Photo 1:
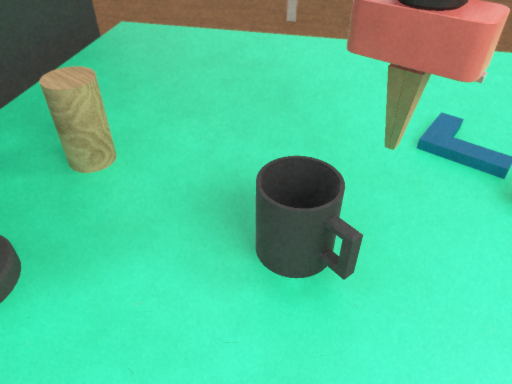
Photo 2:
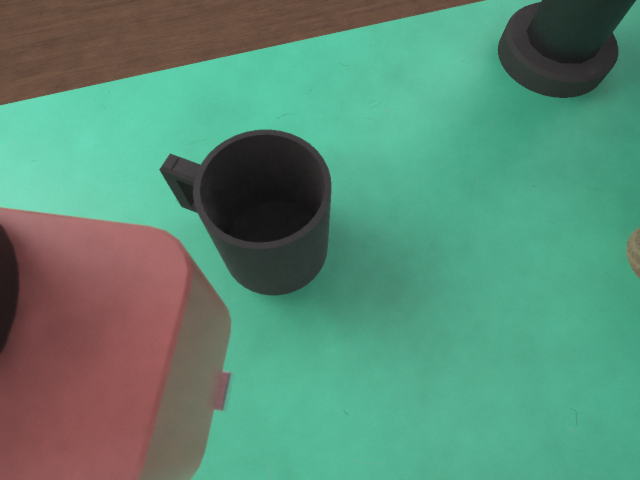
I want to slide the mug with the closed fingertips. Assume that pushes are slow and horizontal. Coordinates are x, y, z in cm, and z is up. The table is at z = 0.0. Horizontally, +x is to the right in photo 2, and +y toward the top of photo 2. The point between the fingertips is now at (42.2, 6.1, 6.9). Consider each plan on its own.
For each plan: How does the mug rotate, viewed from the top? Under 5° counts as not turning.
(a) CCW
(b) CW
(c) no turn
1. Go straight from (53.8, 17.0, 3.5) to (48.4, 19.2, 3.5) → a
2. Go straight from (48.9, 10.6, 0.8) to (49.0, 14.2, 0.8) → a
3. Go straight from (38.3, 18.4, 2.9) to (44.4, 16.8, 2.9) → c
